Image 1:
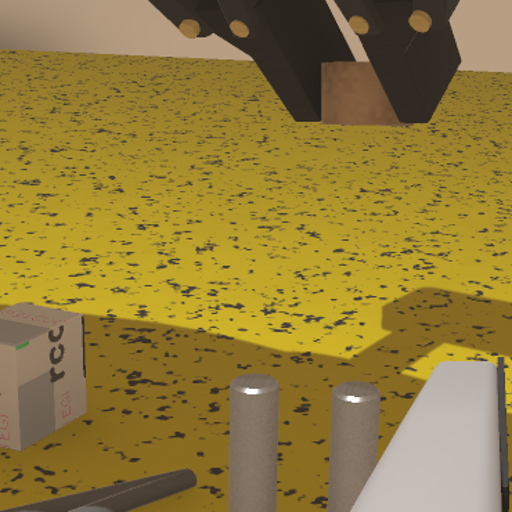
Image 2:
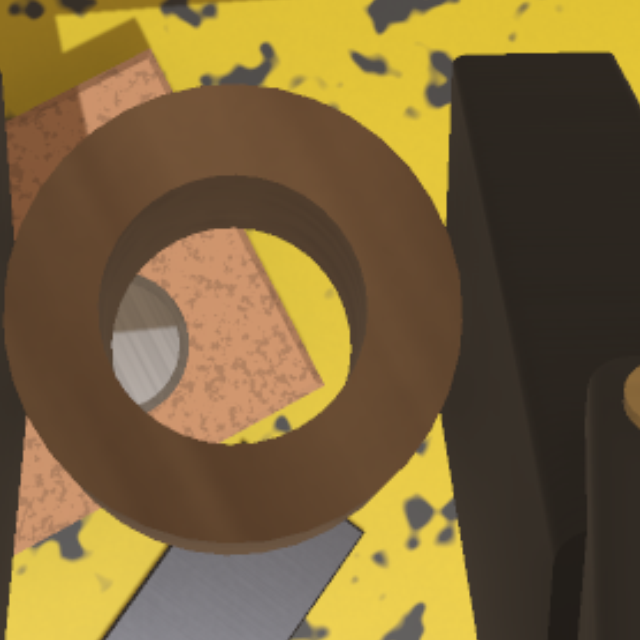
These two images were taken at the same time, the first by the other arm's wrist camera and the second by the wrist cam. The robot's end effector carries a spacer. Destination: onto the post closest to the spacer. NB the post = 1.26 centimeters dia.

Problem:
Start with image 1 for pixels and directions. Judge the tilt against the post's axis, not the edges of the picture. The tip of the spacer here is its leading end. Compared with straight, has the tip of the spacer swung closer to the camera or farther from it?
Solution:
closer

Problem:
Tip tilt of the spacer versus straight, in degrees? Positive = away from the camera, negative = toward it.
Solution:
-11°

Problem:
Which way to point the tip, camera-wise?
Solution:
Away from the camera.

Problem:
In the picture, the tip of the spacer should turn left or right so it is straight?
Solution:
left
